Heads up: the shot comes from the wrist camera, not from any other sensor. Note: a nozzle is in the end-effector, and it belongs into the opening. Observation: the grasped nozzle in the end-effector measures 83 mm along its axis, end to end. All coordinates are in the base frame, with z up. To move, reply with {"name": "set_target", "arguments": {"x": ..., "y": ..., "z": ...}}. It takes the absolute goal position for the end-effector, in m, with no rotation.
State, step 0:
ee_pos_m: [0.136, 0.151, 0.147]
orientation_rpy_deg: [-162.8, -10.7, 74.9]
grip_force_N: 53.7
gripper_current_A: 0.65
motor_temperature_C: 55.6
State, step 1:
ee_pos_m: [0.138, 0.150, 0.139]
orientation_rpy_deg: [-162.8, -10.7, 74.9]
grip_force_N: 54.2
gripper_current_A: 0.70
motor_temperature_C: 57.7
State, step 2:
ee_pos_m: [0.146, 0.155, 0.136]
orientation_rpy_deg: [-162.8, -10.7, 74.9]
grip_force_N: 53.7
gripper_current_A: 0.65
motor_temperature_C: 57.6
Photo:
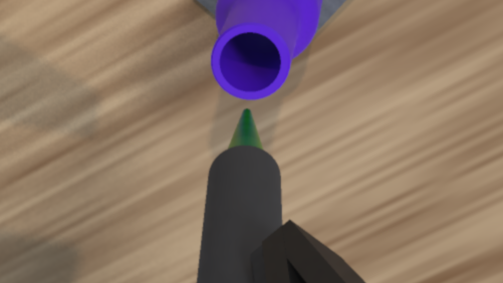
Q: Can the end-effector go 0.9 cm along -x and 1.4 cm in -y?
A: {"name": "set_target", "arguments": {"x": 0.137, "y": 0.141, "z": 0.136}}

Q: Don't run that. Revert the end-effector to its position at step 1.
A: {"name": "set_target", "arguments": {"x": 0.138, "y": 0.150, "z": 0.139}}
